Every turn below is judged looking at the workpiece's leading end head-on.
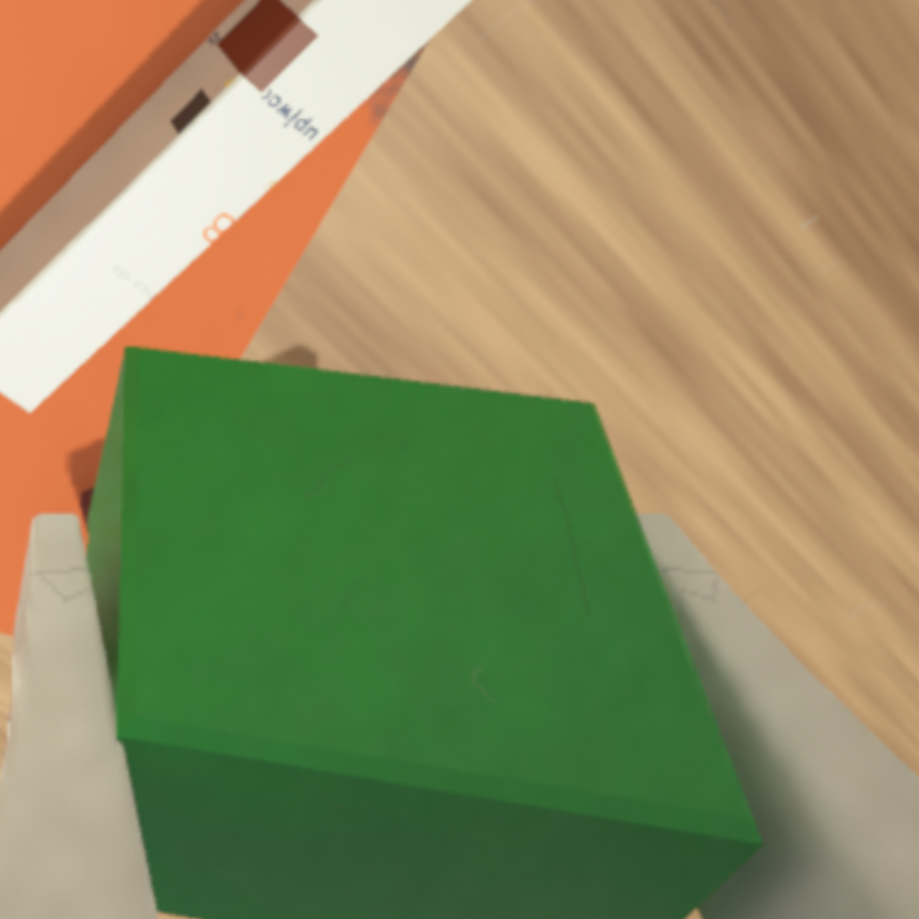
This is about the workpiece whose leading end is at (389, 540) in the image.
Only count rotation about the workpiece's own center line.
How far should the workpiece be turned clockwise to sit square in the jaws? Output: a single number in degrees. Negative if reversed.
-11
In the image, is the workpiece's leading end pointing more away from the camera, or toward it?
Toward
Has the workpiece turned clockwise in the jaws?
Yes
